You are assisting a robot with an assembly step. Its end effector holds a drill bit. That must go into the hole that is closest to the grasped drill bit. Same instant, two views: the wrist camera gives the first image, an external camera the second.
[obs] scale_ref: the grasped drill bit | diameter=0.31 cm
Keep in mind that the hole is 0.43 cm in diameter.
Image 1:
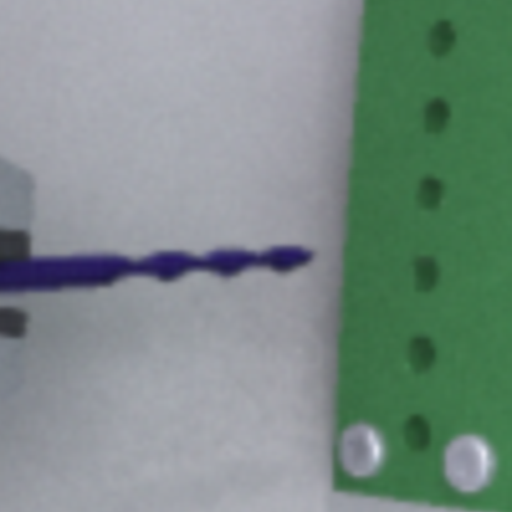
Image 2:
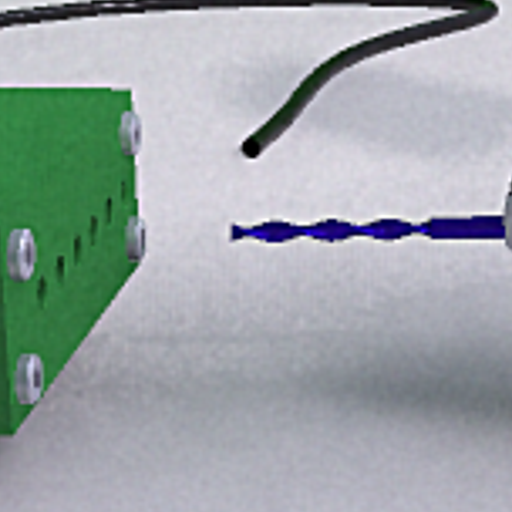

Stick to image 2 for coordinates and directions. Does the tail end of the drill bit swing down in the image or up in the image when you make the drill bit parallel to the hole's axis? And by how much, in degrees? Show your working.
Leading end at (230, 232)
30 mm back along its center line: (447, 228)
If it were straight, that would be at (446, 235)
The difference has a component of 7.8 px up in the image
At about 7.3 px/mm, that's 7.8 / 7.3 = 1.1 mm
Its tail end leans asin(1.1 / 30) = 2° that way, so its leading end points down in the image
=> 2° down
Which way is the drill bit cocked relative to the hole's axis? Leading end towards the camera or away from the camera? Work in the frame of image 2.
towards
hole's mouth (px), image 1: (423, 274)
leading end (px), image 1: (305, 258)
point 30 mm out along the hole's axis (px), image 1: (231, 254)
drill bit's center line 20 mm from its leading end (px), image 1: (158, 267)
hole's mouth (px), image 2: (93, 231)
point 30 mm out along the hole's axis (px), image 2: (305, 234)
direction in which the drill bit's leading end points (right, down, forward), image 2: [-1.00, 0.02, 0.07]
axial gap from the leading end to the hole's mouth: 19.7 mm
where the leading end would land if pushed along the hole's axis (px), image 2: (93, 230)
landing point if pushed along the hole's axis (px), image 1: (425, 271)
